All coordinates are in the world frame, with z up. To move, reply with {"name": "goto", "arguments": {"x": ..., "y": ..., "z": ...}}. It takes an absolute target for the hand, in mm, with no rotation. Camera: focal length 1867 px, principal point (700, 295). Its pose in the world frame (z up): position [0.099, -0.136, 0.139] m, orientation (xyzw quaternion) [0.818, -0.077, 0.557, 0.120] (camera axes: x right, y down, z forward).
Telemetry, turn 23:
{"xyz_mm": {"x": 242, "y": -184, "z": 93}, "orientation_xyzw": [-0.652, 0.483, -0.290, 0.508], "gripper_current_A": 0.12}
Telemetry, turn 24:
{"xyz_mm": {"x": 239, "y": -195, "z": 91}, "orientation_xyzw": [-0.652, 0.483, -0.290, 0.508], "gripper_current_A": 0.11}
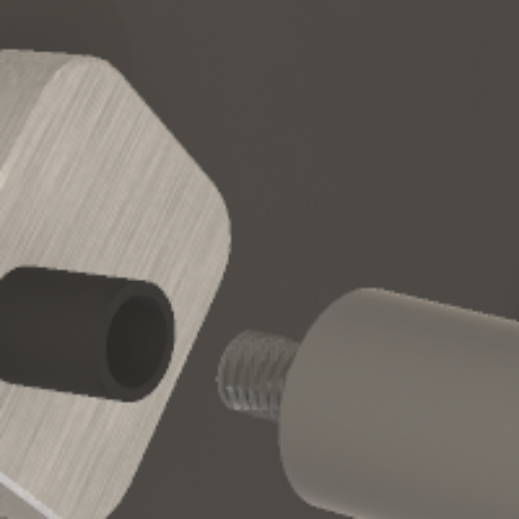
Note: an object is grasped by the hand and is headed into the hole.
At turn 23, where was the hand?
{"x": 242, "y": -184, "z": 93}
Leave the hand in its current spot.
{"name": "goto", "arguments": {"x": 239, "y": -195, "z": 91}}
